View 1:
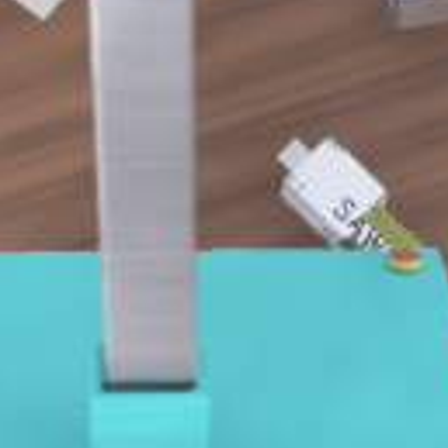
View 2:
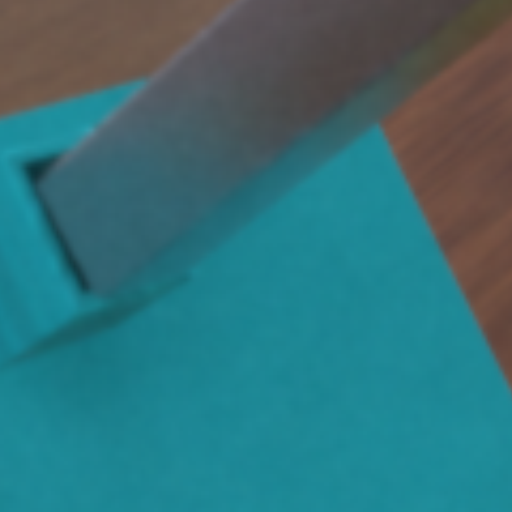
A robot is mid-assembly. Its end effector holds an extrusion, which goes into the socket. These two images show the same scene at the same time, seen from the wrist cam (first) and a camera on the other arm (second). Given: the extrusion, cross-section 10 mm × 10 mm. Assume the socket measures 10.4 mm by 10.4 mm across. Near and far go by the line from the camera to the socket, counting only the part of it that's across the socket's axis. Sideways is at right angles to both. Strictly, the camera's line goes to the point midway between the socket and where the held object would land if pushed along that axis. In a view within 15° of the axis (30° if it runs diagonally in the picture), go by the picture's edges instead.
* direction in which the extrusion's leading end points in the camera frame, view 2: [-0.53, 0.39, 0.76]
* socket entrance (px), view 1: (149, 368)
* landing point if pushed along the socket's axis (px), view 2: (108, 230)
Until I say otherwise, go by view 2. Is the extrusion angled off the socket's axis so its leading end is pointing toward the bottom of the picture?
yes
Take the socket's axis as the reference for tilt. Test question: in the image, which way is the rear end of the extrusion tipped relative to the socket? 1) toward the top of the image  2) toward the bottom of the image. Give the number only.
1
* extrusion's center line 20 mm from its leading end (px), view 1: (146, 195)
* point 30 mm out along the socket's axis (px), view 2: (369, 19)
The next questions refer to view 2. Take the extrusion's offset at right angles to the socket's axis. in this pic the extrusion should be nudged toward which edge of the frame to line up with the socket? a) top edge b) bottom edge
a
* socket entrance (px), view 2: (103, 212)
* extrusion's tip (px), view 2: (115, 225)
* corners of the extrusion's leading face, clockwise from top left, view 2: (33, 180), (130, 152), (194, 269), (98, 302)
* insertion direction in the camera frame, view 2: [-0.54, 0.33, 0.77]
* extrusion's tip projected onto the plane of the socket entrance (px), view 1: (151, 362)
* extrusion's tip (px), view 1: (151, 355)
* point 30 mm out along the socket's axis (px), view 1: (145, 112)
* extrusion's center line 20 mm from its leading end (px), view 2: (280, 86)
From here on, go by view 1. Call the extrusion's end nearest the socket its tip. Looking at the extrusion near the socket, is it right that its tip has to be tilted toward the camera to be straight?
Yes
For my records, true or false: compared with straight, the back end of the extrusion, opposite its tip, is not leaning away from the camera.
True
